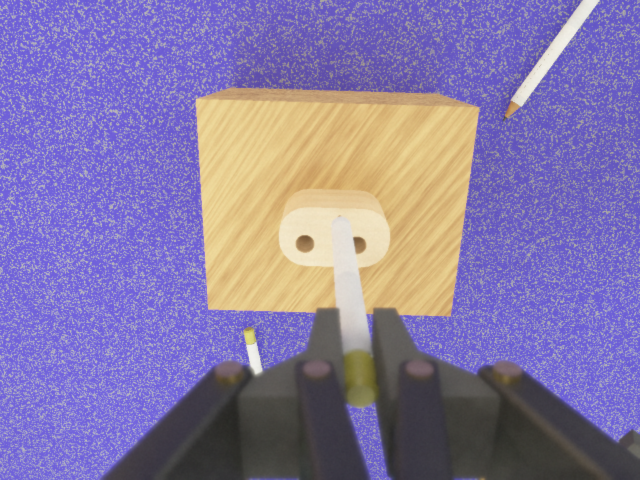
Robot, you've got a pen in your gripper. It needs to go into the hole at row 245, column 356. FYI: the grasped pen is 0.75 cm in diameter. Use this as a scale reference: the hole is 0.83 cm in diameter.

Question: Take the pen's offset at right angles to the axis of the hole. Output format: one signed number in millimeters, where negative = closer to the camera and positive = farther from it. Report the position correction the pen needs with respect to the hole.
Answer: 15.0
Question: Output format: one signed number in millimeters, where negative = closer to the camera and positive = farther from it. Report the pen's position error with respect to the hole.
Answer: -15.0
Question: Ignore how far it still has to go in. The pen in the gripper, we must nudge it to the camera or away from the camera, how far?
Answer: Away from the camera, 15.0 mm.
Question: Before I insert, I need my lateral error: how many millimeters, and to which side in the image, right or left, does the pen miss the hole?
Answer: 5.5 mm, left
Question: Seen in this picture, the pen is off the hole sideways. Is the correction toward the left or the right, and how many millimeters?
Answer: Toward the right, 5.5 mm
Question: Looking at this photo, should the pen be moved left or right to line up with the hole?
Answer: It should be moved right.
